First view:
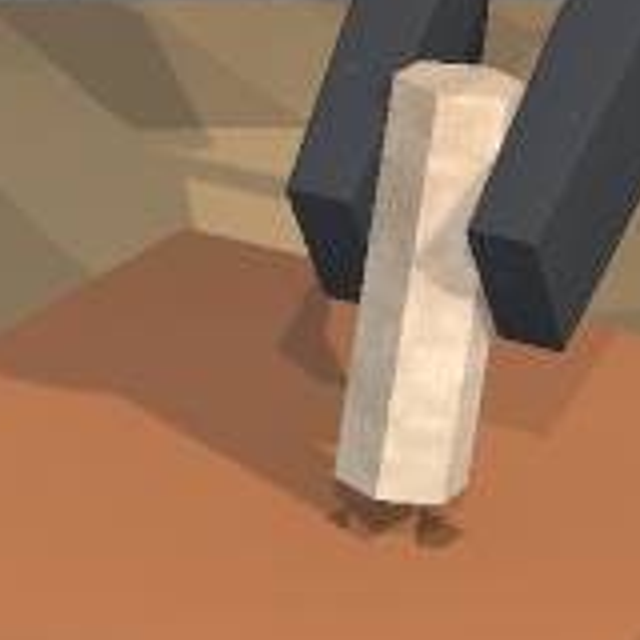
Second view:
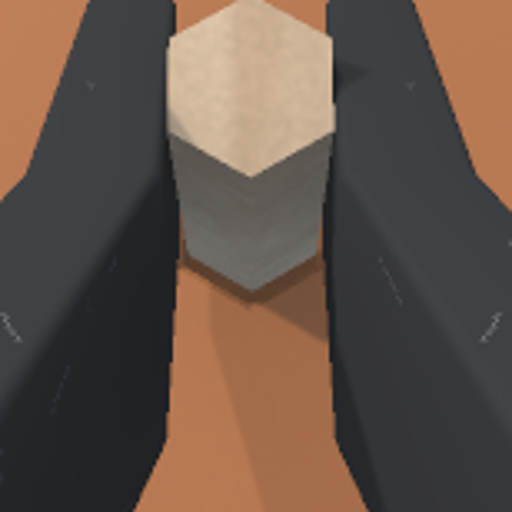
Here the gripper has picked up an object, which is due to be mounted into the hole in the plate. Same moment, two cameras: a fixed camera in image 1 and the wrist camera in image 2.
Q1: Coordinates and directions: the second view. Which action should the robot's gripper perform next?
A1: It's lined up and straight, so guide it straight in.
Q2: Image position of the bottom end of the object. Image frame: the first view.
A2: (400, 481)
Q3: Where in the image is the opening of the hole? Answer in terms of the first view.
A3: (395, 520)
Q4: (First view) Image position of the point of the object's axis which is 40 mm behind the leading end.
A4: (459, 102)
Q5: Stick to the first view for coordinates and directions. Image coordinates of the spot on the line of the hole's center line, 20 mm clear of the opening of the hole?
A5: (423, 336)
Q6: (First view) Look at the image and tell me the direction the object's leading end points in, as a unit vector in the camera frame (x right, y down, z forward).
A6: [-0.06, 0.93, 0.37]
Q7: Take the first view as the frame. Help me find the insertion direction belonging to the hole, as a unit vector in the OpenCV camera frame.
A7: [-0.06, 0.93, 0.37]
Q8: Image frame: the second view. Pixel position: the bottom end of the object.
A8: (252, 217)
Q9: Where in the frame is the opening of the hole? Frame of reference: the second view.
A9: (250, 228)
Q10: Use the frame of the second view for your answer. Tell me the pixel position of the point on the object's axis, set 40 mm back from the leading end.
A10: (250, 93)
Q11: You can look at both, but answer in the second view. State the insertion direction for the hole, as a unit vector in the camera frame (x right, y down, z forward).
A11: [0.00, 0.38, 0.92]
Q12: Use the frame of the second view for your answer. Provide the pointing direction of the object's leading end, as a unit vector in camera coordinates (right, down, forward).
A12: [0.00, 0.38, 0.92]
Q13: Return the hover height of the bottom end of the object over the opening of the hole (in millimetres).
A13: 4 mm
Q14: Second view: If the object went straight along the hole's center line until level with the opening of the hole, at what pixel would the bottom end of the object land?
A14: (252, 227)
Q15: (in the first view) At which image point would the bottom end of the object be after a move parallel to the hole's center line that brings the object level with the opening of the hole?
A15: (394, 520)
